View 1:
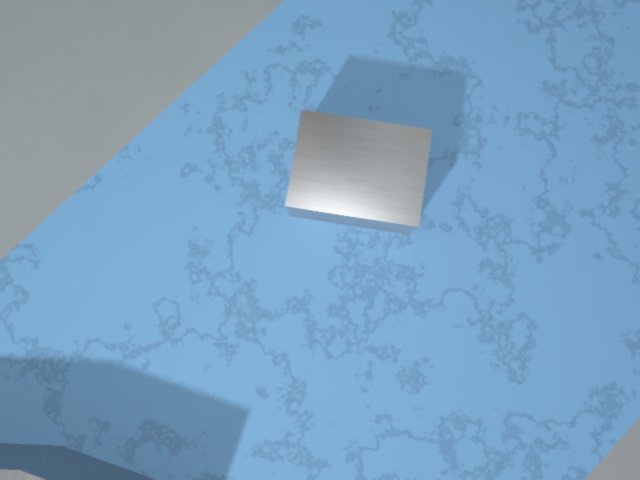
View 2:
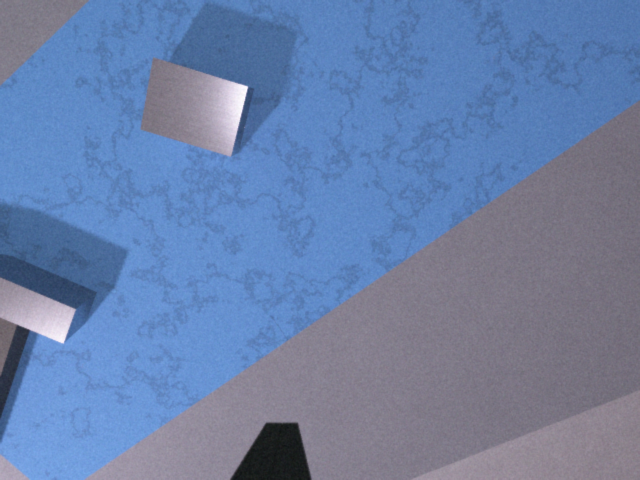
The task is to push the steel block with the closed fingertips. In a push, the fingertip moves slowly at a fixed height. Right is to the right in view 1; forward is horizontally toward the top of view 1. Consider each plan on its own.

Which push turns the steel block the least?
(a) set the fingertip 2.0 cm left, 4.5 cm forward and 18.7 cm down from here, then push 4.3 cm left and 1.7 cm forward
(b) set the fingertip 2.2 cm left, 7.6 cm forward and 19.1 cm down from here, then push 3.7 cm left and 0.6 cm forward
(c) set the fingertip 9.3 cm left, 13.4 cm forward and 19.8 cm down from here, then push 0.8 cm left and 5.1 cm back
(a)
